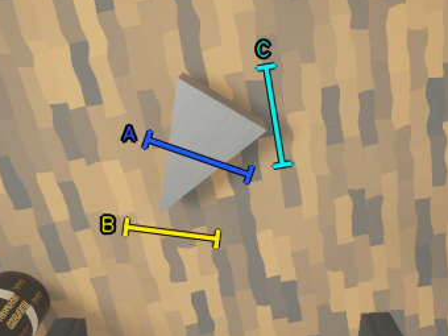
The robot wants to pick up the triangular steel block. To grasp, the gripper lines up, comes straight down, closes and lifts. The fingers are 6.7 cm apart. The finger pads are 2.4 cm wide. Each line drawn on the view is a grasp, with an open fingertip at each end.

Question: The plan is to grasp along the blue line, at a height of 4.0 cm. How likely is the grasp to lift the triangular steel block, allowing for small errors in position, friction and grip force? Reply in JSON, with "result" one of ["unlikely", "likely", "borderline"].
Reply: {"result": "unlikely"}
